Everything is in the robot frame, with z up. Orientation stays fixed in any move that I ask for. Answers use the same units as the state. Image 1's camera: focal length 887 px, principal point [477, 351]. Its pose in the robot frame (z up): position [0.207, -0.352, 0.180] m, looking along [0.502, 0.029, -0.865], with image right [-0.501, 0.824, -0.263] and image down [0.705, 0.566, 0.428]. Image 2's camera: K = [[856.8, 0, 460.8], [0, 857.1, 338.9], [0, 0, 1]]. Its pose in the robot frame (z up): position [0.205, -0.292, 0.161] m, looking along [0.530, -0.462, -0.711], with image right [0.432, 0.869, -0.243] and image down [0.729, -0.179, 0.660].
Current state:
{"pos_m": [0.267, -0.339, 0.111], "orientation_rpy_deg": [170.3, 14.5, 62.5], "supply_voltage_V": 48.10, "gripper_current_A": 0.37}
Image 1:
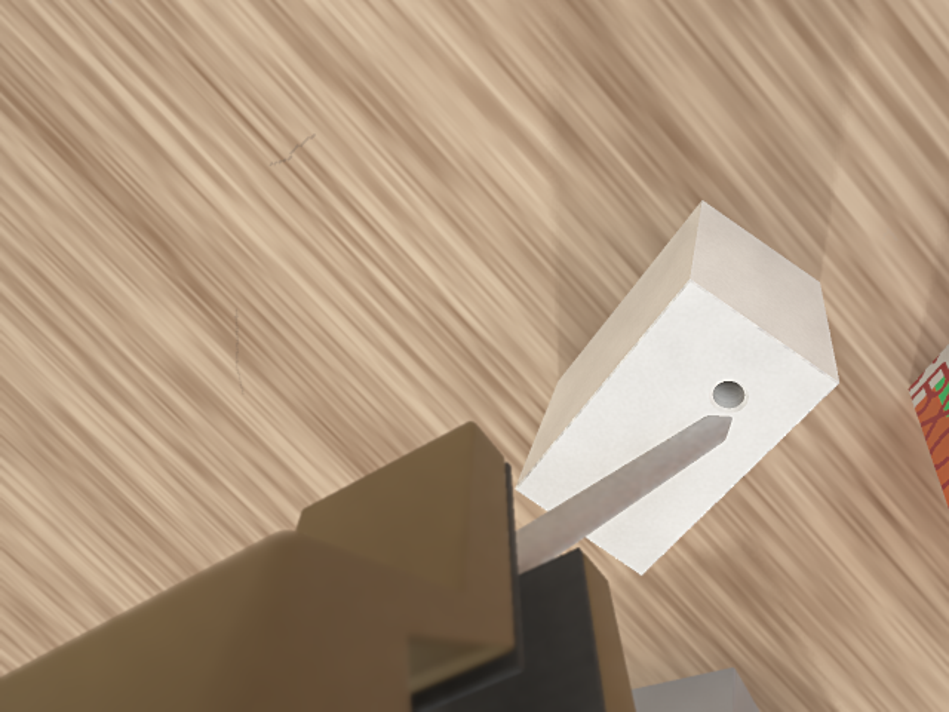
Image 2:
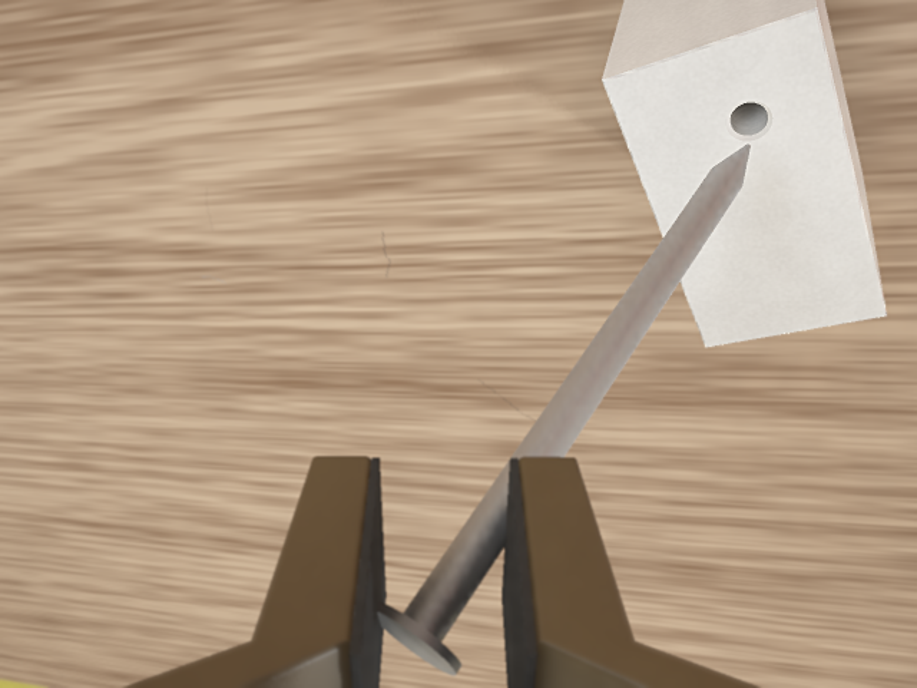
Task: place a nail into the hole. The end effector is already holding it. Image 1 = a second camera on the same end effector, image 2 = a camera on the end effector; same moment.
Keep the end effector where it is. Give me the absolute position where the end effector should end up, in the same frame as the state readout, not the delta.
[0.267, -0.339, 0.111]
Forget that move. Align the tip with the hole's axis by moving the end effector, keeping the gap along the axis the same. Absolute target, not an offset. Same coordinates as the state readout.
[0.268, -0.339, 0.111]
